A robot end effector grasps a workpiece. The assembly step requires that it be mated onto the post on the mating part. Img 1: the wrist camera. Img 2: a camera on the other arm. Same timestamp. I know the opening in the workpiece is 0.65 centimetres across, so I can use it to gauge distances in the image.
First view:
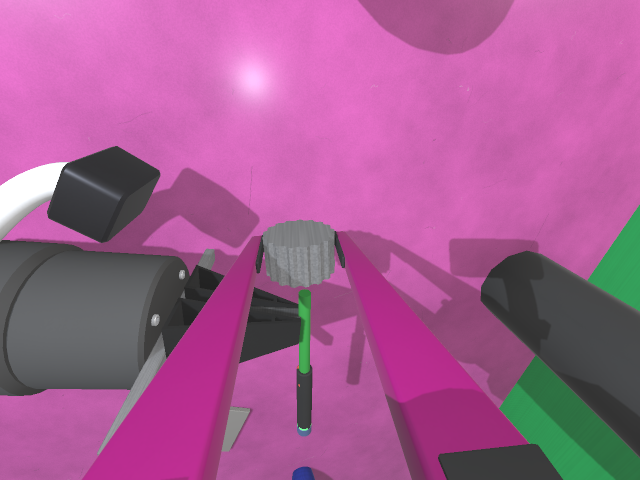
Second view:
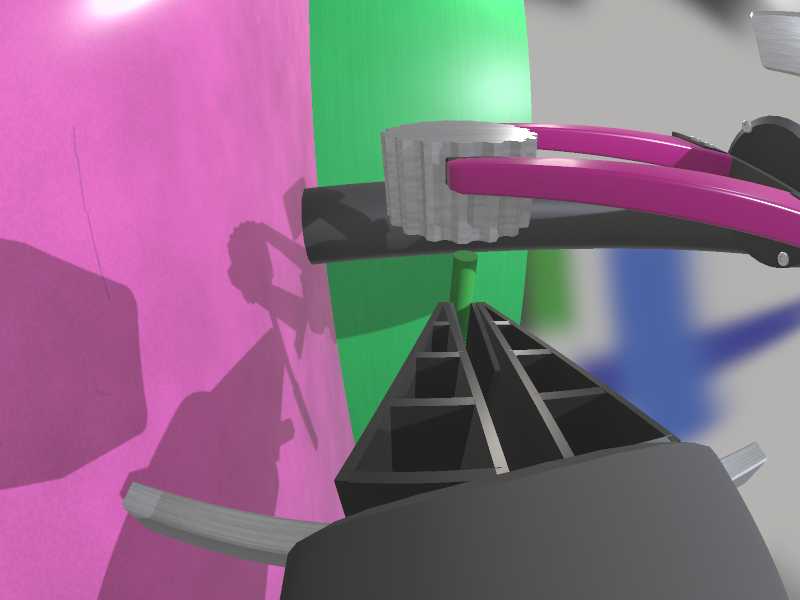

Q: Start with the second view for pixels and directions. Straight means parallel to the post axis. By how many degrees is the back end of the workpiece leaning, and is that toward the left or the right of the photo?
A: 3°, toward the left.
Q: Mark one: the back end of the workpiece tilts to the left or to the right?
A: left
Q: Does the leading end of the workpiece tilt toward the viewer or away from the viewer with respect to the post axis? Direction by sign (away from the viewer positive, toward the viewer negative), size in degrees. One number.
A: 3
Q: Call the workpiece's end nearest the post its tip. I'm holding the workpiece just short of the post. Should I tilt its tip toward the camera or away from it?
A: Toward the camera.
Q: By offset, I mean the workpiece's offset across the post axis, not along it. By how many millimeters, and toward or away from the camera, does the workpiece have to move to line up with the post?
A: 2.4 mm away from the camera.
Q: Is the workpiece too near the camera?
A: Yes
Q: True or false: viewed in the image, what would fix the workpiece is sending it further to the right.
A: True
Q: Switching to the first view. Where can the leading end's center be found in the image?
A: (300, 268)
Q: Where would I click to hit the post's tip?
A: (304, 293)
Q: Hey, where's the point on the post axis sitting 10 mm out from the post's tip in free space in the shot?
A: (304, 276)
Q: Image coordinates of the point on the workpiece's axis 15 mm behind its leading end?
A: (299, 240)
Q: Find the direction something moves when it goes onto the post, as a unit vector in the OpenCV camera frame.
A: [-0.03, 0.88, 0.47]
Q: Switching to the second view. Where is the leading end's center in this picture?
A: (459, 211)
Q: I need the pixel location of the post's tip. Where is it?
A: (465, 255)
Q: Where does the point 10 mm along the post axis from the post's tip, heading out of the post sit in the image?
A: (469, 218)
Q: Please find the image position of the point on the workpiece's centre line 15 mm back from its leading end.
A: (459, 147)
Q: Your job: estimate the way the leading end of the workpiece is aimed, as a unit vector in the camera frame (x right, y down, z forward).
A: [0.07, 0.80, 0.60]
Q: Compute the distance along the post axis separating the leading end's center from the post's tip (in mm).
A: 12.5 mm
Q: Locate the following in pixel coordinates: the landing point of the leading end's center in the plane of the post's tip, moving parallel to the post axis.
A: (455, 258)
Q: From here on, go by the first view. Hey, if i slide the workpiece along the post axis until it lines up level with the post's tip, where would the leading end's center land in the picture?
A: (301, 289)
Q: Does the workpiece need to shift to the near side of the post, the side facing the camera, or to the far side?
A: near
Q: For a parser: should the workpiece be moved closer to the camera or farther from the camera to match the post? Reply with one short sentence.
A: It should be moved closer to the camera.
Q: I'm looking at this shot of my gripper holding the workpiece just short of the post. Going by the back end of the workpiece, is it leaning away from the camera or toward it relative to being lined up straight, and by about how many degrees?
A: Away from the camera, 4°
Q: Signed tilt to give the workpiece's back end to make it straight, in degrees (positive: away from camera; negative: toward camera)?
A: -4°
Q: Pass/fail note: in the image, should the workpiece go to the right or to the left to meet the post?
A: To the right
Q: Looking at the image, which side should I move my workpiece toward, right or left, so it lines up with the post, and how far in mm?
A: Right, 1.9 mm
